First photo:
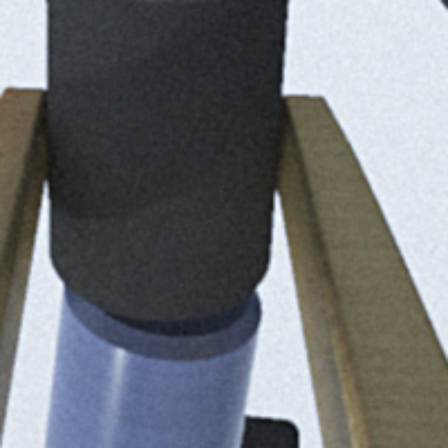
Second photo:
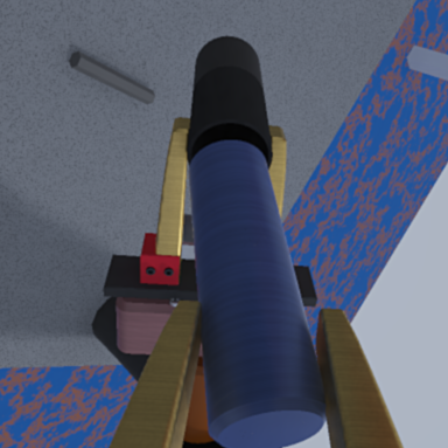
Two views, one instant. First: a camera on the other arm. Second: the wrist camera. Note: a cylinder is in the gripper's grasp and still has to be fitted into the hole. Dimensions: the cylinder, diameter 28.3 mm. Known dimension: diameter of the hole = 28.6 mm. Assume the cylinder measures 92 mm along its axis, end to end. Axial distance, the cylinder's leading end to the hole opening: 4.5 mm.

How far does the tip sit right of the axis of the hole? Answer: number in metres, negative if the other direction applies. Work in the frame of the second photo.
-0.0011
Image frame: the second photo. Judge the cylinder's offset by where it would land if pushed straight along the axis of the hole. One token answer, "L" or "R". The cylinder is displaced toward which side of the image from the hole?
L
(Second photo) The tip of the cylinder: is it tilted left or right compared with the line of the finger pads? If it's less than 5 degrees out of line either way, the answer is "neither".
Left
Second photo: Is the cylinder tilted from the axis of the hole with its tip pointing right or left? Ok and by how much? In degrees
Left, 5.5 degrees
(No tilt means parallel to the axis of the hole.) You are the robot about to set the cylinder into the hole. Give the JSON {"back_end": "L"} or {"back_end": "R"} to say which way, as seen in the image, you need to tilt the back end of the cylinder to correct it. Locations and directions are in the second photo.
{"back_end": "L"}
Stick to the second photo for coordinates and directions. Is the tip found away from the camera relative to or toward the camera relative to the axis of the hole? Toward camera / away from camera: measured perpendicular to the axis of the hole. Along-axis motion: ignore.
Away
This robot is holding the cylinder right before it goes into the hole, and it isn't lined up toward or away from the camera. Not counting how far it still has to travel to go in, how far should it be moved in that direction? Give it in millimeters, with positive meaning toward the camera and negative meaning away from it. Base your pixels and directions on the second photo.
+1.8 mm
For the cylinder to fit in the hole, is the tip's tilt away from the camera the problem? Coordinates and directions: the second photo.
No
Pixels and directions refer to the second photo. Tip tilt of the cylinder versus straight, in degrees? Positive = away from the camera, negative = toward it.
-4.5°
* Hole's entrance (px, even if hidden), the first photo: [159, 243]
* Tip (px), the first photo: [164, 279]
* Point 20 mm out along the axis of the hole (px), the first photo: [156, 360]
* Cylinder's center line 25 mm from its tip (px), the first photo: [142, 430]
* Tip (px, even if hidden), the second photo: [227, 168]
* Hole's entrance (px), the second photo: [230, 157]
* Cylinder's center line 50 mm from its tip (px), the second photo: [246, 281]
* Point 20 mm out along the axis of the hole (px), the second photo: [231, 191]
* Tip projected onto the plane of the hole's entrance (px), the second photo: [227, 161]
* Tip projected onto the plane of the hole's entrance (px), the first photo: [165, 252]
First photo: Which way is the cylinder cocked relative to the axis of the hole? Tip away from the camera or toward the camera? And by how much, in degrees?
Away, 3.9 degrees
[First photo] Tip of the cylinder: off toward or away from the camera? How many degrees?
Away, 3.9°
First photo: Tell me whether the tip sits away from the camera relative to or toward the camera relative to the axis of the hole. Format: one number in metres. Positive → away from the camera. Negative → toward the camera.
-0.0019
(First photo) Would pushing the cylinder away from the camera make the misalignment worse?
No
